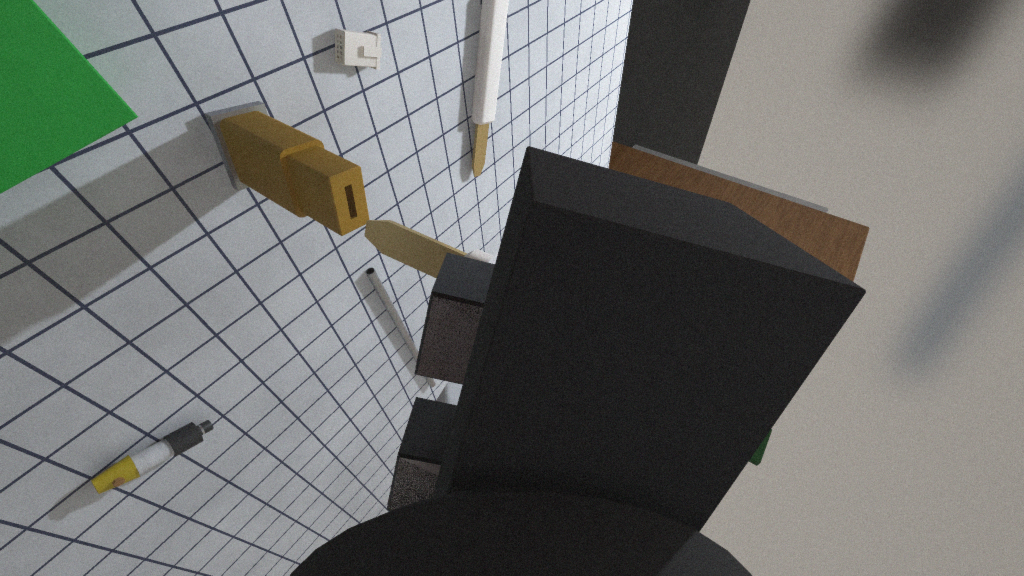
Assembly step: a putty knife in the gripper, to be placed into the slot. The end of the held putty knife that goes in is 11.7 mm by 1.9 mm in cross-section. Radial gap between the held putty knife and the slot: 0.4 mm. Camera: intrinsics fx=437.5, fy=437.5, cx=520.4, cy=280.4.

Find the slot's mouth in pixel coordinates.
(351, 202)
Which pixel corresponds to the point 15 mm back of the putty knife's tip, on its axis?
(405, 245)
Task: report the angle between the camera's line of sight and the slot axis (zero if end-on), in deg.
43°
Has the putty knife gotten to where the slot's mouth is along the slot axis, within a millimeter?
no
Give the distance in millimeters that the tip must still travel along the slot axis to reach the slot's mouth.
10.5 mm
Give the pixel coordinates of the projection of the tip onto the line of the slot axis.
(372, 213)
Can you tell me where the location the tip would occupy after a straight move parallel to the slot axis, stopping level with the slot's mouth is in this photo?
(345, 216)
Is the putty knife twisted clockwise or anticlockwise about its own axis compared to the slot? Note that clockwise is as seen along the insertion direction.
clockwise
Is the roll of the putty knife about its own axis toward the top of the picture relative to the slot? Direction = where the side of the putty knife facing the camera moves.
yes
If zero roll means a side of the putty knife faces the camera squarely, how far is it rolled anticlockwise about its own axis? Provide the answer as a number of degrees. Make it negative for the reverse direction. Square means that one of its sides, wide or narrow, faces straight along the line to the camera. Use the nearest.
28
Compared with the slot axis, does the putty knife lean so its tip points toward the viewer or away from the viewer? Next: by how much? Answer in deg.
toward, 13°
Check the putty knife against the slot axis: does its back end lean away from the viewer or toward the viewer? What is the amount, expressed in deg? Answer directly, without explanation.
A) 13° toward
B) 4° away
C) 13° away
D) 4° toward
C
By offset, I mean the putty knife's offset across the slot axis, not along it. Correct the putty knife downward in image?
No
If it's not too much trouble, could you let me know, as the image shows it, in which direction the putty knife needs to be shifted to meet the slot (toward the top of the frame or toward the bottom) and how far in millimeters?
Toward the top of the frame, 5.1 mm
